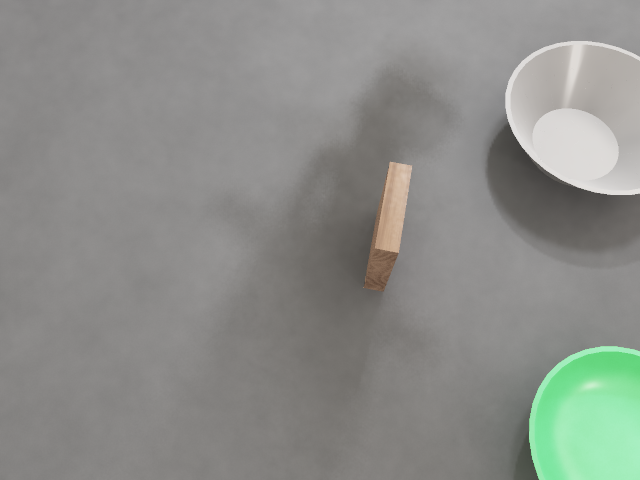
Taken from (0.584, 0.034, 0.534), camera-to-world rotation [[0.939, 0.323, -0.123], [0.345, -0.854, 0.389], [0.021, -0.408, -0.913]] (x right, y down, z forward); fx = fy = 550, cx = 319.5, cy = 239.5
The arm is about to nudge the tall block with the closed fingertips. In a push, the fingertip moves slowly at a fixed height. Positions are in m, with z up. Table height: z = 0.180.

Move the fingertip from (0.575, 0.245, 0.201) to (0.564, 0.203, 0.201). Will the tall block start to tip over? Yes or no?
No
